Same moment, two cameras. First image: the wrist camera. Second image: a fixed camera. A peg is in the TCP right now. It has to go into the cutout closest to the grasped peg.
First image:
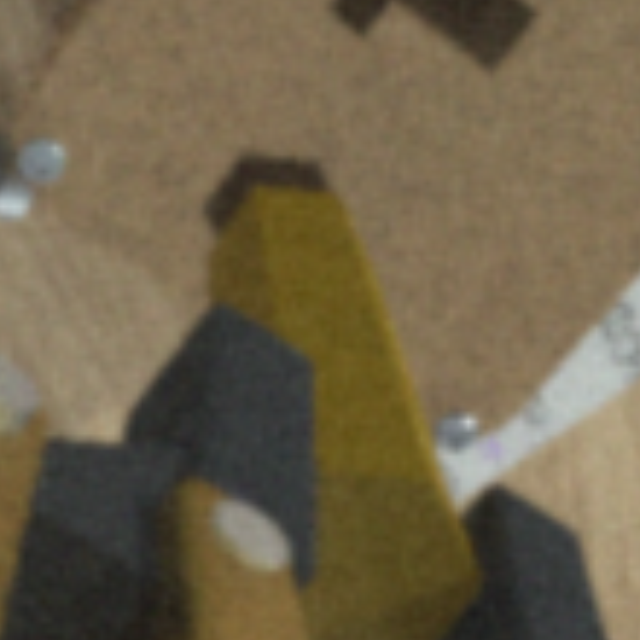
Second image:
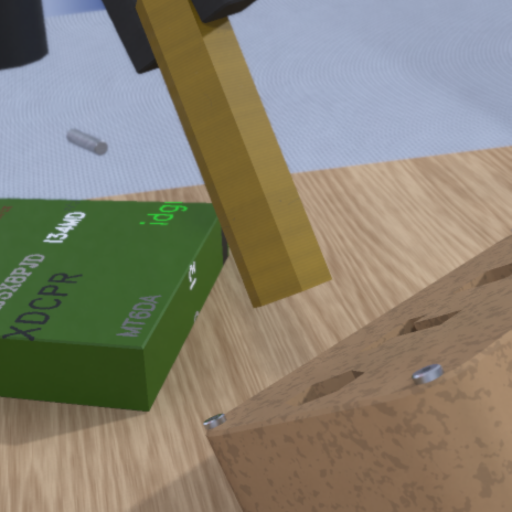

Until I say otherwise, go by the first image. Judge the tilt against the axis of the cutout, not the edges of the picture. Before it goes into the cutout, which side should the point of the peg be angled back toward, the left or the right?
It should be angled back toward the right.

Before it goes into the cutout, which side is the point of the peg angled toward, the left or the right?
It's angled toward the left.

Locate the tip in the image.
(290, 260)

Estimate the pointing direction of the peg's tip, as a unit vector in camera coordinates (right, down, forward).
[-0.09, -0.39, 0.92]

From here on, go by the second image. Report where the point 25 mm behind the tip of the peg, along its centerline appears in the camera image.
(247, 181)

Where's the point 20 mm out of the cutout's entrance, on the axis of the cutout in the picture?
(280, 299)

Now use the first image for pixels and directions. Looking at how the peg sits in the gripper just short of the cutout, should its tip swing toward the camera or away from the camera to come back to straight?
Its tip should swing 4.2° toward the camera.

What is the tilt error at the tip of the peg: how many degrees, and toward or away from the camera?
4.2° away from the camera

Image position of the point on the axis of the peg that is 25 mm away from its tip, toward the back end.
(307, 345)

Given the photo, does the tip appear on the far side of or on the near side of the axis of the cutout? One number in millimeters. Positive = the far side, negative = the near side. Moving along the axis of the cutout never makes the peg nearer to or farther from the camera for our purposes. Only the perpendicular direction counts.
-3.0

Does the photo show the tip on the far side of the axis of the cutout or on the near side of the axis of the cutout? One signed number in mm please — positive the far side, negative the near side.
-3.0

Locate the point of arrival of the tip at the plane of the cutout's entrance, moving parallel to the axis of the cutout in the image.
(291, 196)

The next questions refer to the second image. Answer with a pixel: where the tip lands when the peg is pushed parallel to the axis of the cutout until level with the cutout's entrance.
(334, 380)

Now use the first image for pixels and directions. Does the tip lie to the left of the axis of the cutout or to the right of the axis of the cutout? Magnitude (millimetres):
1.9 mm right

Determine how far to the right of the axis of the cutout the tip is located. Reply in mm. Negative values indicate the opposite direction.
1.9

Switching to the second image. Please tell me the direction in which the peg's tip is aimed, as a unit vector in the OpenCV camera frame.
[0.35, 0.93, -0.06]

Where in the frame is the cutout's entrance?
(324, 388)

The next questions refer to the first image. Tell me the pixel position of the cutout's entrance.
(274, 220)

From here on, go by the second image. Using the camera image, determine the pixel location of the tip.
(292, 294)
